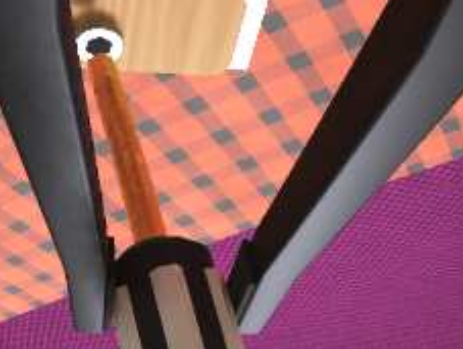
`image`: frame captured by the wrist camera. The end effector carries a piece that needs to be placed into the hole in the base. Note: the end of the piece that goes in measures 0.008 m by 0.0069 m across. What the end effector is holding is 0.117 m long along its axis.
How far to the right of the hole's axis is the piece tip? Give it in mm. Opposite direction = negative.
0.1
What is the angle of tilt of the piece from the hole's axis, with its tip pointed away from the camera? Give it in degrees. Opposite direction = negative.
-1
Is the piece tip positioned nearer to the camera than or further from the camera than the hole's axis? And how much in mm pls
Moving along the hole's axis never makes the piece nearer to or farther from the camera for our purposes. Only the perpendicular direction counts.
0.9 mm nearer
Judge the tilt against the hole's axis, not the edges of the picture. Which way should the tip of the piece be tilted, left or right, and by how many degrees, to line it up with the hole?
Right, 10 degrees
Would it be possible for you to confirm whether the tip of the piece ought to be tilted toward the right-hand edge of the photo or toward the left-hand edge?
It ought to be tilted toward the right-hand edge.
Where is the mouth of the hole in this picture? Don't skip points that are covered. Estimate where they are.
(98, 46)
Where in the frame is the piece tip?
(99, 61)
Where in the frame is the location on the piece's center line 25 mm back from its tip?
(118, 125)
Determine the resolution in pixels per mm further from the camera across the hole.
2.5
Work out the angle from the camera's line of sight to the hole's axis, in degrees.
41
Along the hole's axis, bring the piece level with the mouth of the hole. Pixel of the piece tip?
(99, 44)
